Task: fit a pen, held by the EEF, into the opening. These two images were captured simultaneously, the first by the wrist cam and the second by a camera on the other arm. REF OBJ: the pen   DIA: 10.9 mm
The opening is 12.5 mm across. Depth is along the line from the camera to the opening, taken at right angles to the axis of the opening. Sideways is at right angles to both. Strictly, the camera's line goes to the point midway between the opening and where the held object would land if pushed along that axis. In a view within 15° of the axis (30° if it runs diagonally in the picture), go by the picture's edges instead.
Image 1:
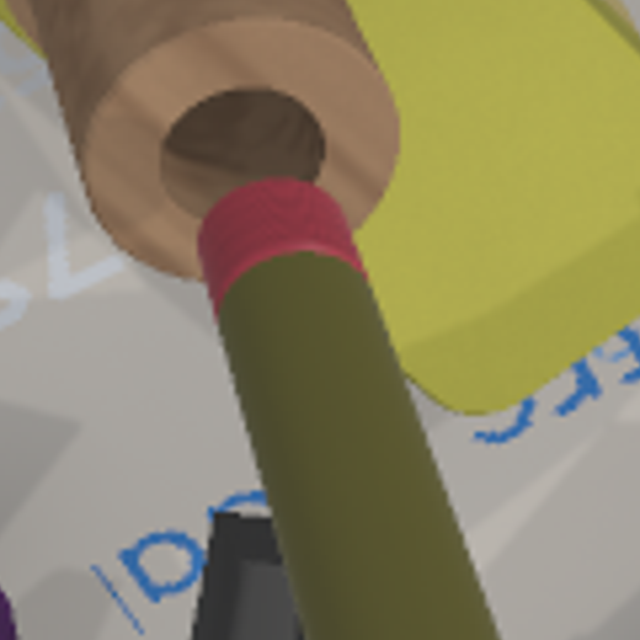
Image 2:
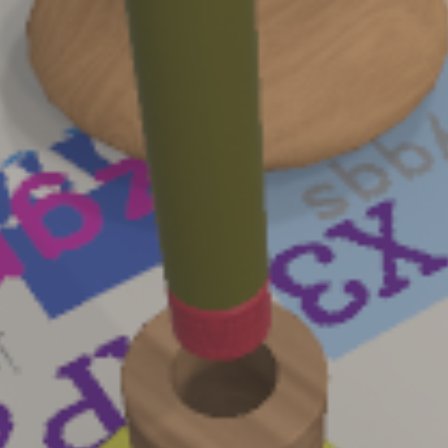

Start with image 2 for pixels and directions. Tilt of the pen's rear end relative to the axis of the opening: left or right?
left
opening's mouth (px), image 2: x=224, y=372
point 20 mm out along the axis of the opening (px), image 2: x=219, y=260
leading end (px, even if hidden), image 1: x=270, y=232
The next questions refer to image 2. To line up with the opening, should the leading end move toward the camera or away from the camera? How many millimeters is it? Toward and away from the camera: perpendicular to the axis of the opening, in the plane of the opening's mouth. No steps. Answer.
0.2 mm away
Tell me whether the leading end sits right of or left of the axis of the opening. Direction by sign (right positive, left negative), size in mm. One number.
0.0
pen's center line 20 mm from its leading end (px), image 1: x=328, y=414
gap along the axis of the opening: 9.2 mm
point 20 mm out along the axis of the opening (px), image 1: x=306, y=323
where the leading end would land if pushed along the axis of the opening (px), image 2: x=224, y=373
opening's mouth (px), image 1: x=241, y=157
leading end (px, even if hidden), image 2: x=222, y=325
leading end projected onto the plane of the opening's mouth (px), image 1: x=241, y=159
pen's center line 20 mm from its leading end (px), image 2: x=209, y=201
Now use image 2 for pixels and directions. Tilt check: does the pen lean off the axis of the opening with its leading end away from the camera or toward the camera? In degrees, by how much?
0 deg
